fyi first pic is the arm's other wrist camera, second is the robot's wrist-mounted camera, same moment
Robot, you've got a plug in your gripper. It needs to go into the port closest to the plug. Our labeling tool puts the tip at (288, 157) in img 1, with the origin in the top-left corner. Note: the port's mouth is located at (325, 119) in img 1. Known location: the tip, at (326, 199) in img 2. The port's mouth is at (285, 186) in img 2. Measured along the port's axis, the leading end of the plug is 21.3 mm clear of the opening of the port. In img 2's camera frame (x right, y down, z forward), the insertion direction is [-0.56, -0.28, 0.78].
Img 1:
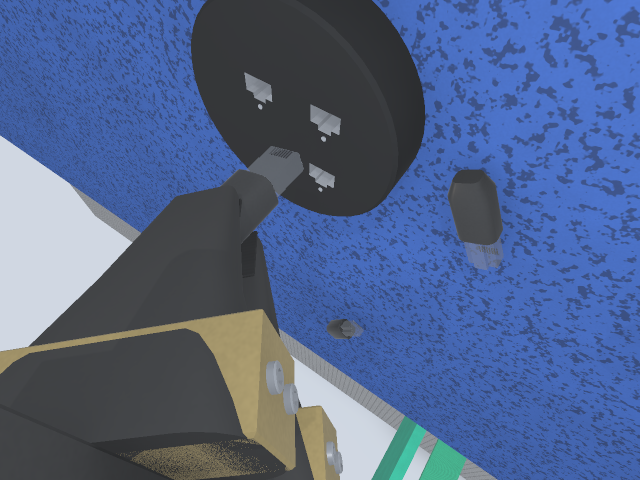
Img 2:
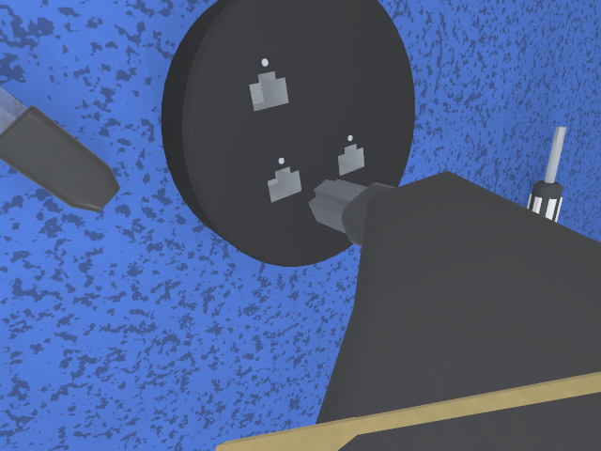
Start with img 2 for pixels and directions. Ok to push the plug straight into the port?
Not yet. Twist the plug 17 degrees clockwise, as seen from its back end. Then guide it straight in.
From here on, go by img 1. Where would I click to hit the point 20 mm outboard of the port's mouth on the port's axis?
(290, 154)
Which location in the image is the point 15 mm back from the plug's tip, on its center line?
(258, 186)
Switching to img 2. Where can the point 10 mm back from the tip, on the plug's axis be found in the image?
(350, 208)
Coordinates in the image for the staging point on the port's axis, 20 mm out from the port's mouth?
(323, 199)
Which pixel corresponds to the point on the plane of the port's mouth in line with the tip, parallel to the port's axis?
(285, 185)
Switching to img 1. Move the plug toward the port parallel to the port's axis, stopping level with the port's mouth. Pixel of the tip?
(324, 120)
